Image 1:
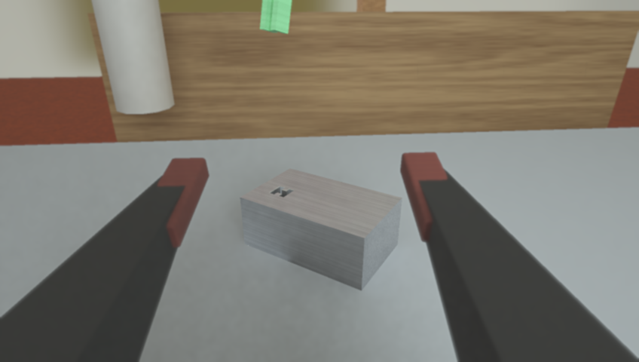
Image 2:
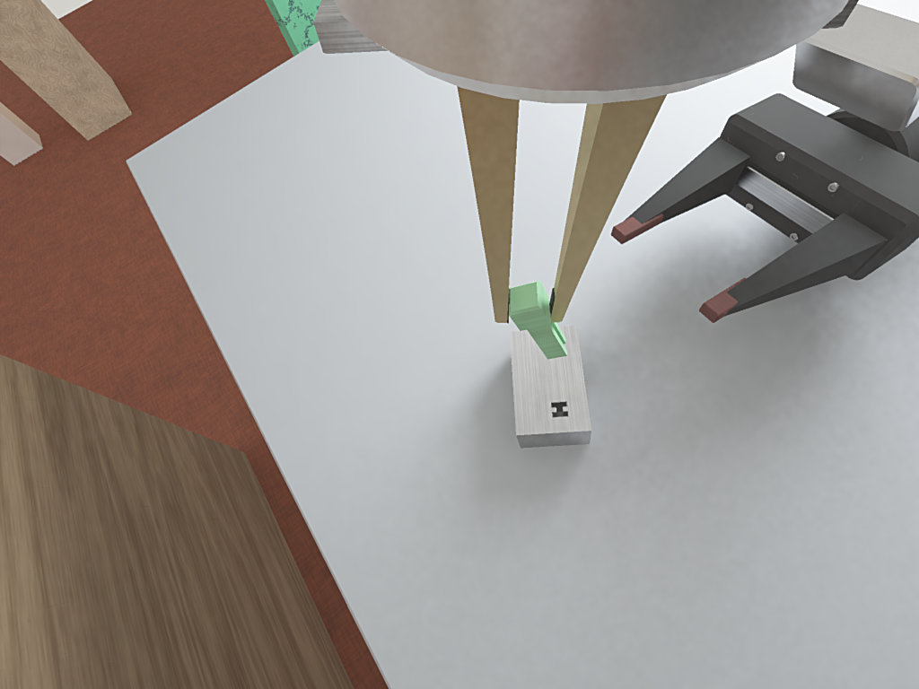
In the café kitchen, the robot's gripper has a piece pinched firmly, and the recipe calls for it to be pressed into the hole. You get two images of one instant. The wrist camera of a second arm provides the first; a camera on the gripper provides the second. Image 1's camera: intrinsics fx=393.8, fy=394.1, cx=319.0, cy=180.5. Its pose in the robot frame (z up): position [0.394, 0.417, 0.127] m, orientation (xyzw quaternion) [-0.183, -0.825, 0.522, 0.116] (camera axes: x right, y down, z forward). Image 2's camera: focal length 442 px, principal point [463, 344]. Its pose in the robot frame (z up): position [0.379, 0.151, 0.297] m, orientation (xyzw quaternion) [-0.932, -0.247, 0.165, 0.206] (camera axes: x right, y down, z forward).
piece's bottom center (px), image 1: [274, 31]
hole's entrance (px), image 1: [281, 191]
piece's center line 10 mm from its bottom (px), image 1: [276, 8]
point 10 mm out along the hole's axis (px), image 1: [281, 174]
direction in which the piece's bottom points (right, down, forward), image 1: [-0.14, 0.96, 0.23]
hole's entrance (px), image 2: [559, 409]
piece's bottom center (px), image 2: [556, 348]
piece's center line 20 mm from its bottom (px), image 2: [543, 328]
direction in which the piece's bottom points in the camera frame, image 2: [0.44, 0.43, 0.79]
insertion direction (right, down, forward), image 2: [0.21, 0.47, 0.86]
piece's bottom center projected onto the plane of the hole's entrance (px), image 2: [559, 409]
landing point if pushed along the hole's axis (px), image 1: [281, 191]
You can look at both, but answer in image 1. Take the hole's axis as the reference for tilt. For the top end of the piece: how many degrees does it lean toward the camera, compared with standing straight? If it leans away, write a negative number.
-11°
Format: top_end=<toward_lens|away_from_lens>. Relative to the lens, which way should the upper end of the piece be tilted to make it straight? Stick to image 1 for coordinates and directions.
top_end=toward_lens
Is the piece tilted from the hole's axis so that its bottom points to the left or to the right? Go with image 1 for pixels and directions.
left
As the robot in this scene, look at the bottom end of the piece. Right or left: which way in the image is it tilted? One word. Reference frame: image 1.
left
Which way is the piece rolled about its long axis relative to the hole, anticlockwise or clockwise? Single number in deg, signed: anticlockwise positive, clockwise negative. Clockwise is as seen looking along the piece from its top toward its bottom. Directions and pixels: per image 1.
-2
